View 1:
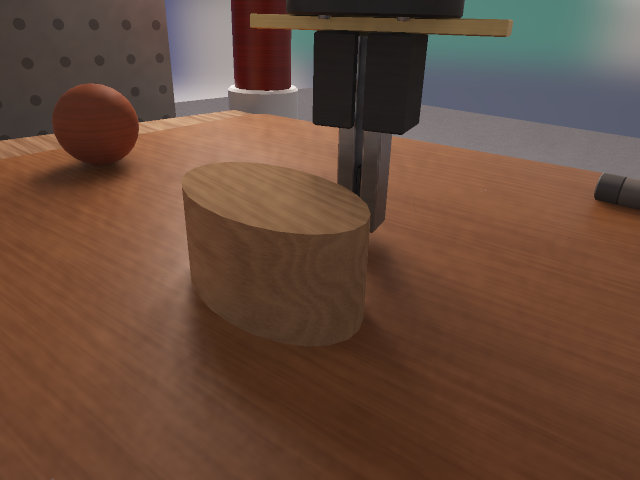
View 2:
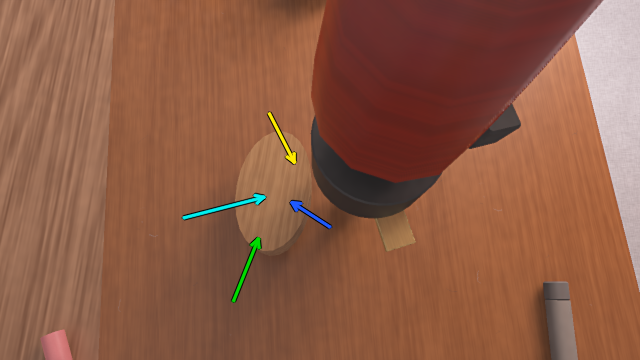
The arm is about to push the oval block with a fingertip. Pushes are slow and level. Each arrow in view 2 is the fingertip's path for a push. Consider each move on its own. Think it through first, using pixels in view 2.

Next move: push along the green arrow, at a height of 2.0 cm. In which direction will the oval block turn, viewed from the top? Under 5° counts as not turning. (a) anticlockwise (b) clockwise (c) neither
Center of mass: [275, 195]
Path: [233, 300] to [258, 239]
The line of the push goes through the center of mass.
That leaves almost no lever to turn it.
Answer: c

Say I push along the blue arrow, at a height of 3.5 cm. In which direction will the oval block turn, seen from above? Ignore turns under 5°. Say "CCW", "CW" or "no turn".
Center of mass: [275, 195]
Path: [329, 226] to [292, 202]
The line of the push goes through the center of mass.
That leaves almost no lever to turn it.
Answer: no turn
